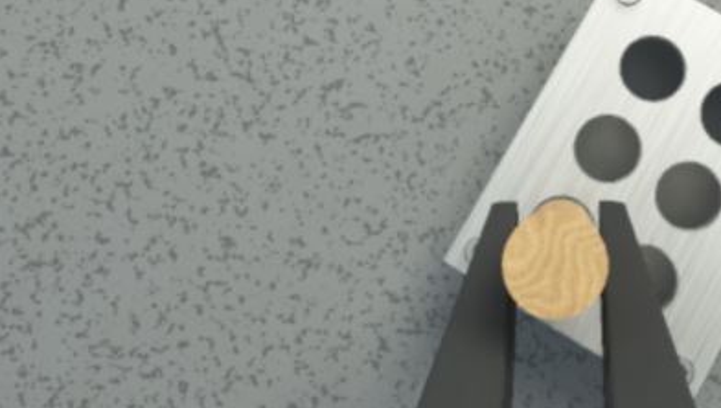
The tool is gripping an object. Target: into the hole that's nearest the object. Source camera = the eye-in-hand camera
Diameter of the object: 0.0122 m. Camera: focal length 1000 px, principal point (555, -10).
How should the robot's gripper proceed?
It's lined up and straight, so push it straight in.
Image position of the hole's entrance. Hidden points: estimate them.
(561, 231)
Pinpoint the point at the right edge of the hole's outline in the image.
(594, 231)
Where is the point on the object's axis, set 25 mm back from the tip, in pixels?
(559, 240)
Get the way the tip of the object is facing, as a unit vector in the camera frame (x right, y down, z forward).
[0.01, 0.19, 0.98]
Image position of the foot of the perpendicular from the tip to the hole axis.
(560, 233)
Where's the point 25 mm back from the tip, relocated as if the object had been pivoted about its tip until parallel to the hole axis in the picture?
(559, 240)
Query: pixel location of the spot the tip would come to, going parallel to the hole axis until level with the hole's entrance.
(561, 230)
